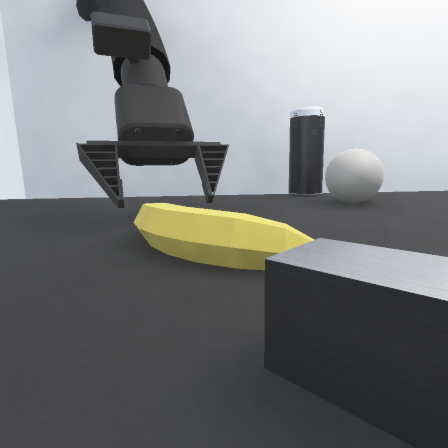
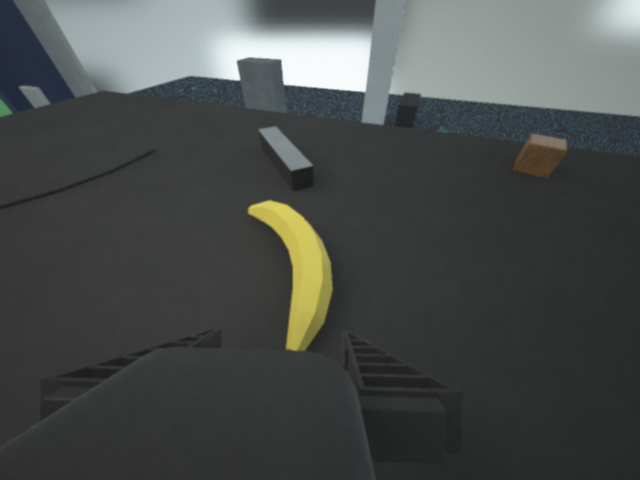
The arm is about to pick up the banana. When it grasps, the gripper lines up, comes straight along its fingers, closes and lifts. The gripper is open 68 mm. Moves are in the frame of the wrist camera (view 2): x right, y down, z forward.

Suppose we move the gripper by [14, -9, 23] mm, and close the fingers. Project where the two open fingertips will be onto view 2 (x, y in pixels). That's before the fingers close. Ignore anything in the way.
[257, 310] and [359, 312]

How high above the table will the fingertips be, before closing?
11 mm

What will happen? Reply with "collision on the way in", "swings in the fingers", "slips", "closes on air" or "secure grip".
secure grip

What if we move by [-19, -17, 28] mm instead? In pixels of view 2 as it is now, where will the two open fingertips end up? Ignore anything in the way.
[210, 295] and [309, 298]

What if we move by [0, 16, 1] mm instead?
[221, 365] and [340, 369]

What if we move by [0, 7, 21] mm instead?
[234, 334] and [338, 337]

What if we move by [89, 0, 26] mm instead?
[368, 321] and [470, 324]

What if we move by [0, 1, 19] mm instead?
[233, 327] and [338, 329]

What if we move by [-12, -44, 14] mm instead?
[212, 258] and [320, 260]
